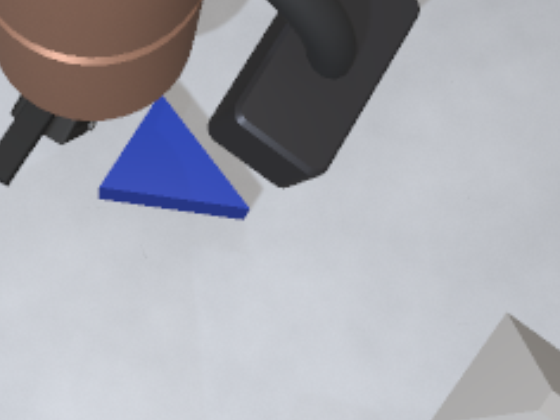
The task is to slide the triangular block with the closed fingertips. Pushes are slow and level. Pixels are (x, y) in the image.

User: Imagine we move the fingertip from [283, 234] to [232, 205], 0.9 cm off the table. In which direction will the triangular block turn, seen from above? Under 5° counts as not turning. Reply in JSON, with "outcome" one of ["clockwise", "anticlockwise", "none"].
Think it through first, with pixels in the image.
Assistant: In the image, it goes mostly left.
The center of mass is at [168, 168].
The push's line passes through the center of mass.
Pushing left, through the center of mass, slides it with almost no turn.
Answer: {"outcome": "none"}
